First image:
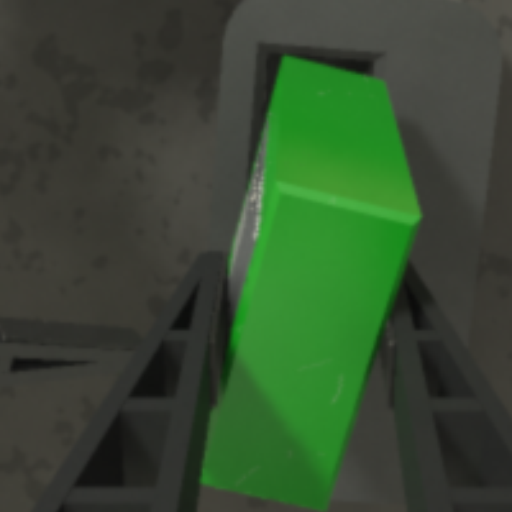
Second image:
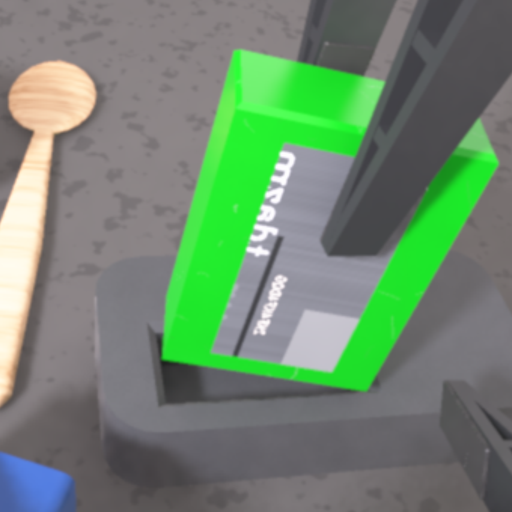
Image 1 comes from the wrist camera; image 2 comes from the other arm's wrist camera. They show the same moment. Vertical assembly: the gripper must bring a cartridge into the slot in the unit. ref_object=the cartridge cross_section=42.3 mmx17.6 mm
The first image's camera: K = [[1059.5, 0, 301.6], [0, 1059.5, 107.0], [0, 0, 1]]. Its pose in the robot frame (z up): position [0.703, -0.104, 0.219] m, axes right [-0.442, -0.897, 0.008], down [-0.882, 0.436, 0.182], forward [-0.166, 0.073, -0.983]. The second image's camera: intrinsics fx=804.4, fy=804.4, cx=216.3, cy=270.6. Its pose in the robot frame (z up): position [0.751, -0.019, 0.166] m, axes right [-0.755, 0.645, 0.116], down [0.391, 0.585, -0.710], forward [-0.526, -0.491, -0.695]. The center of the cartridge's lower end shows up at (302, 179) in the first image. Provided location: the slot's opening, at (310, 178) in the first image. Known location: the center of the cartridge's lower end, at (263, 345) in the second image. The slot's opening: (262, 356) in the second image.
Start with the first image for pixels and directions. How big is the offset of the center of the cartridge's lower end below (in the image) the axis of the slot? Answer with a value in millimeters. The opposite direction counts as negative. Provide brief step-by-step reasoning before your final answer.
Leading end at (302, 179), slot at (310, 178)
Gap along the axis ≈ 5.6 mm
Pushed straight in, it lands at (301, 171)
Its miss has a component of 6.5 px toward the top of the picture
Scale that way ≈ 5.39 px/mm
Offset = 6.5 / 5.39 = 1.2 mm
=> -1.2
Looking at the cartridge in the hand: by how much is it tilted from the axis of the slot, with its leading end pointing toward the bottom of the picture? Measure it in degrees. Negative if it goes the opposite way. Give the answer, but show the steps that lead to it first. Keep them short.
Leading end at (302, 179)
50 mm back along its center line: (302, 319)
If it were straight, that would be at (305, 276)
The difference has a component of 43.8 px toward the bottom of the picture
At about 7.37 px/mm, that's 43.8 / 7.37 = 5.9 mm
Its tail end leans asin(5.9 / 50) = 7° that way, so its leading end points toward the top of the picture
=> -7
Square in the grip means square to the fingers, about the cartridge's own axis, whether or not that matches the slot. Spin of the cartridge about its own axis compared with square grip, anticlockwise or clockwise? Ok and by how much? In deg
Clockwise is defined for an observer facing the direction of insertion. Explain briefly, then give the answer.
Across its leading end, its midline runs from (258, 168) to (345, 190)
Square in the fingers, that would run from (256, 179) to (347, 179)
So it's rolled about 15° clockwise
=> clockwise, 15°
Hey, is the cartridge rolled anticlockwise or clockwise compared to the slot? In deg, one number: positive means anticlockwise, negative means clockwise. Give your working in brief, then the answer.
Across its leading end, its midline runs from (258, 168) to (345, 190)
Matched to the slot, that would run from (257, 176) to (346, 183)
So it's rolled about 10° clockwise
=> -10
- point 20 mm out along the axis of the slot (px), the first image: (312, 208)
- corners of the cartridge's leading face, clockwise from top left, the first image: (287, 60), (377, 83), (315, 291), (230, 270)
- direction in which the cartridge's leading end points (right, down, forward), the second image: [-0.23, 0.71, 0.66]
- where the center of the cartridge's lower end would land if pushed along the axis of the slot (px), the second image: (259, 362)
